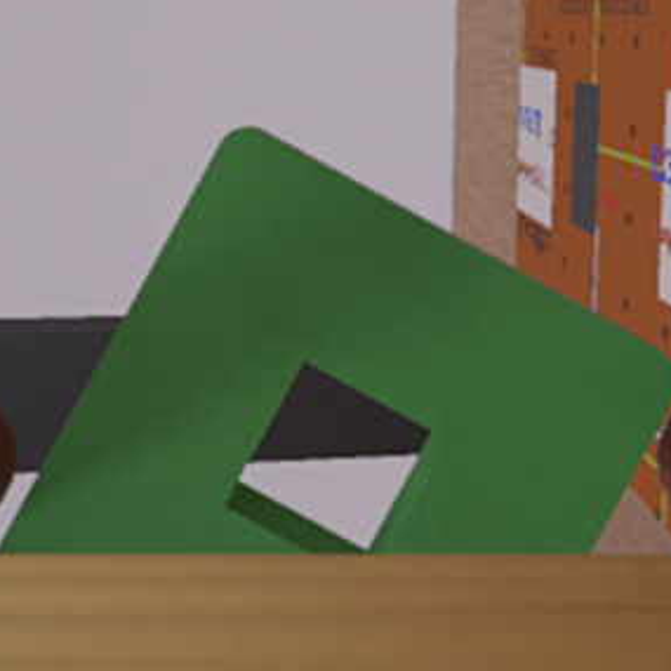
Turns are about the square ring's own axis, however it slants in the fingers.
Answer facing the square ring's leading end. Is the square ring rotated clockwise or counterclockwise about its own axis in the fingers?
Counterclockwise
